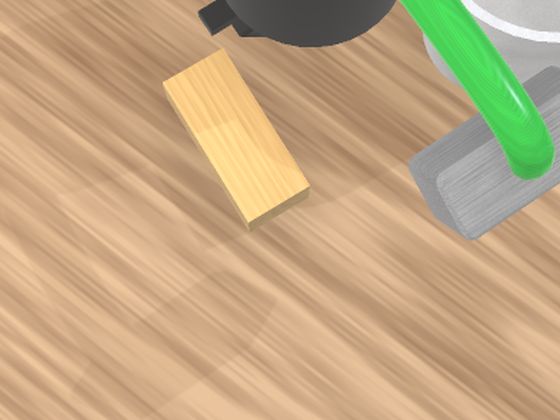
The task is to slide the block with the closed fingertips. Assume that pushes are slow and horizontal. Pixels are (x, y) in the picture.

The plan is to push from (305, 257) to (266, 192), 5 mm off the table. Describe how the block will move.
It slides along with almost no turn.
